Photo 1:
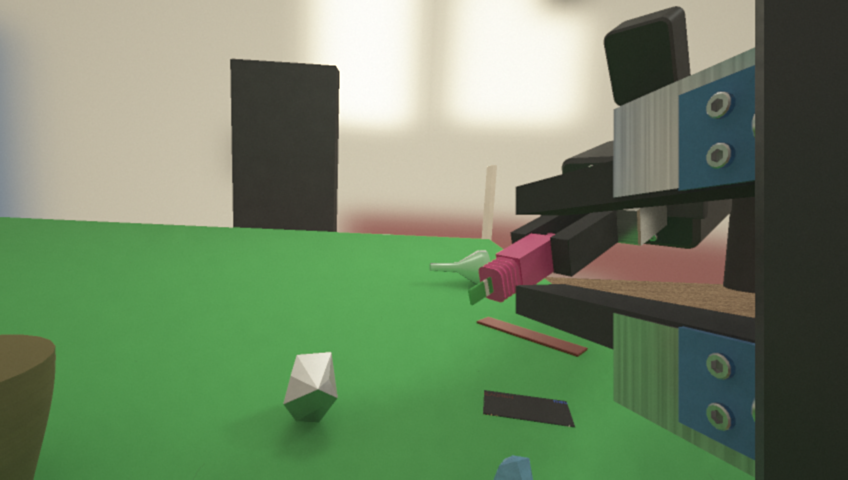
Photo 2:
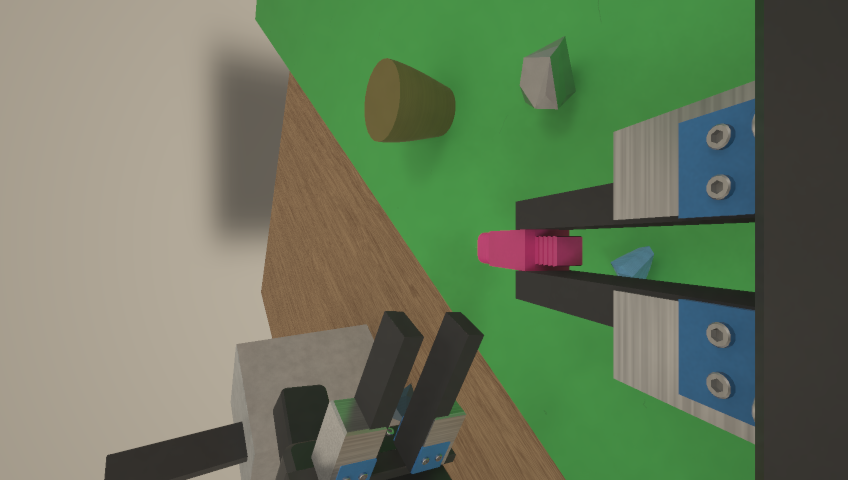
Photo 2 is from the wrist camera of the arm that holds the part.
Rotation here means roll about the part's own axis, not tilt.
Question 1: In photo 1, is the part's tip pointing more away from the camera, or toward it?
Toward
